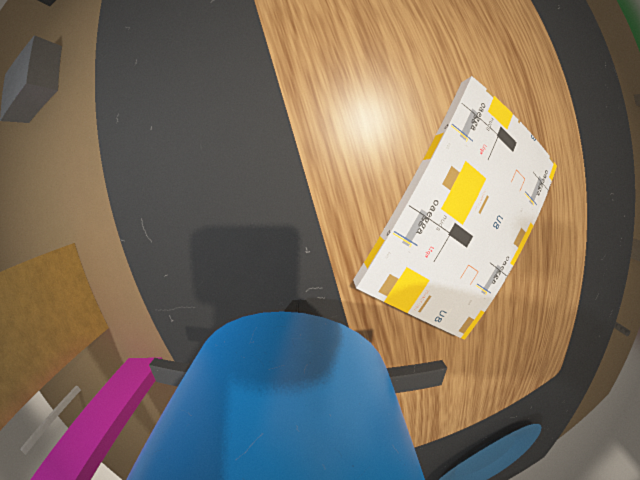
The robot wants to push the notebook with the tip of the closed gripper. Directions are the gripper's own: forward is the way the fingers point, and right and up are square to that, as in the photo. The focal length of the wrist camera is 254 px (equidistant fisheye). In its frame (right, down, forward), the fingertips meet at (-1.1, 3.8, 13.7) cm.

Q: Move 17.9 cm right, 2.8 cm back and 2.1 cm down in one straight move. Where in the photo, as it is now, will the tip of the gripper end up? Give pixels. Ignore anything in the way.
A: (556, 326)

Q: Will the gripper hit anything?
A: No.
